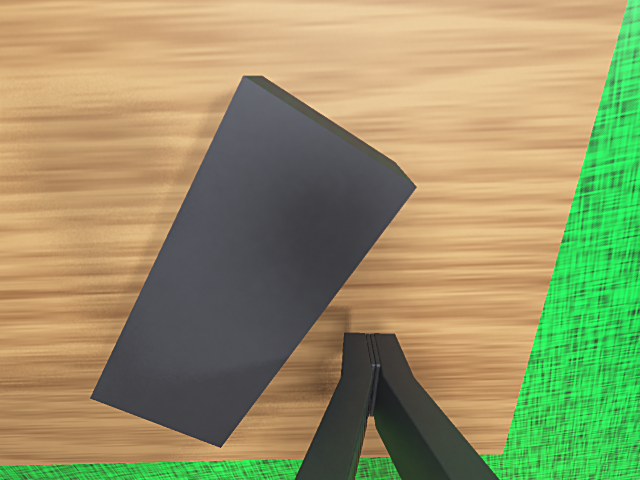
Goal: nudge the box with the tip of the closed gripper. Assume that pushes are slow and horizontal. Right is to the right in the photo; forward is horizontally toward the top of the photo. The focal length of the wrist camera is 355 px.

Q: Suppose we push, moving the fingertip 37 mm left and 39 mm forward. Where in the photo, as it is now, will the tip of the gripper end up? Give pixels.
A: [258, 266]

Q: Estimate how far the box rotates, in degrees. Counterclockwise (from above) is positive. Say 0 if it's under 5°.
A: 31

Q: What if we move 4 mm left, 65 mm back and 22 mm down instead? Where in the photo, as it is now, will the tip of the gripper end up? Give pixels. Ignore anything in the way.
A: [346, 425]
